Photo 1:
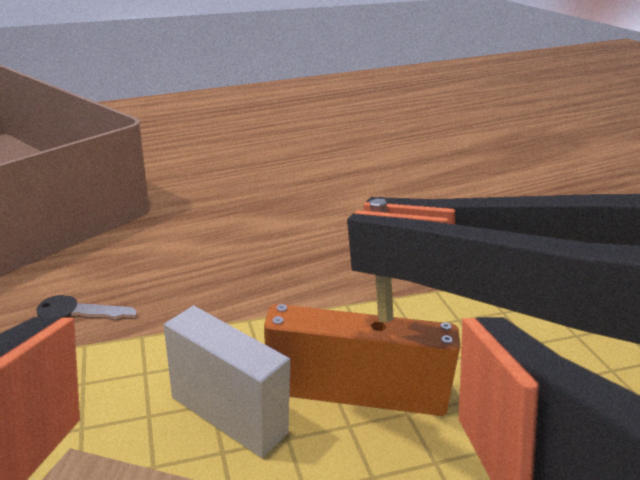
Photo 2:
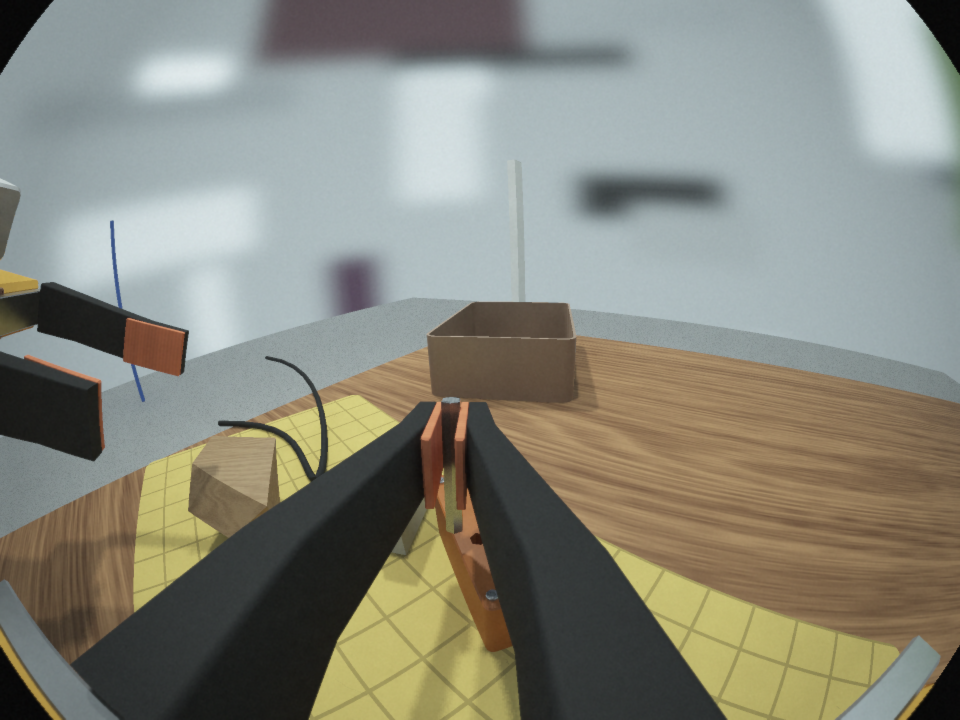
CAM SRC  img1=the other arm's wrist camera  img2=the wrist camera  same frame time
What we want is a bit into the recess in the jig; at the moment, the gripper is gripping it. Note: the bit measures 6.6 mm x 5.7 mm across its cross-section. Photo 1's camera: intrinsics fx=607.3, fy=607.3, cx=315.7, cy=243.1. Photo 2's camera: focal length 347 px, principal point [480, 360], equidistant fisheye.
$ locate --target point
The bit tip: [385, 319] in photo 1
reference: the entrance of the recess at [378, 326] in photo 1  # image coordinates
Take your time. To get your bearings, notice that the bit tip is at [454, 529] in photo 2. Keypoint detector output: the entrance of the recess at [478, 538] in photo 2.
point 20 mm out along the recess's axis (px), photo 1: [383, 286]
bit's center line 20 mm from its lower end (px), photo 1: [382, 273]
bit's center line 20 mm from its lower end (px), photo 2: [453, 481]
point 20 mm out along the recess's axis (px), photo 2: [476, 501]
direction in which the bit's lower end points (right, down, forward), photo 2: [0.00, 0.99, 0.15]
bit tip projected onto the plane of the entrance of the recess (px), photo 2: [457, 548]
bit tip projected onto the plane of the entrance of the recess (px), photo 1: [383, 341]
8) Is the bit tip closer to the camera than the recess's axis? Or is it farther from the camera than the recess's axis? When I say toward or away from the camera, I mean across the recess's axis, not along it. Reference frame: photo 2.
closer
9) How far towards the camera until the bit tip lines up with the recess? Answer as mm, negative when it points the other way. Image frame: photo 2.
-4.4
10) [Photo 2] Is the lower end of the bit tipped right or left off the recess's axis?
left
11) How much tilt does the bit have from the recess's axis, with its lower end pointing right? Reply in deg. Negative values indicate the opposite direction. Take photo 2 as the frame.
-3.0
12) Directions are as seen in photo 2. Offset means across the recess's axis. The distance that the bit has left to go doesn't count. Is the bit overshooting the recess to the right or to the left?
left
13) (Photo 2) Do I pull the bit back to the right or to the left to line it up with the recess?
right
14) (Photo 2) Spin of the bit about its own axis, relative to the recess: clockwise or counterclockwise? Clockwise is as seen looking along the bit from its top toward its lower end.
clockwise
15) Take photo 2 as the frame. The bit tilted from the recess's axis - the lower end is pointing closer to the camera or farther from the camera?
closer
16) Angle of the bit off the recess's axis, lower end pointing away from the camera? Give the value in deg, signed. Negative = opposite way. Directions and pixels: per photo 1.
-5.1
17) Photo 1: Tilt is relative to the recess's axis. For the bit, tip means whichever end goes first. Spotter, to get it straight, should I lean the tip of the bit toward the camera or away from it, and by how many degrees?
Away from the camera, 5.1°
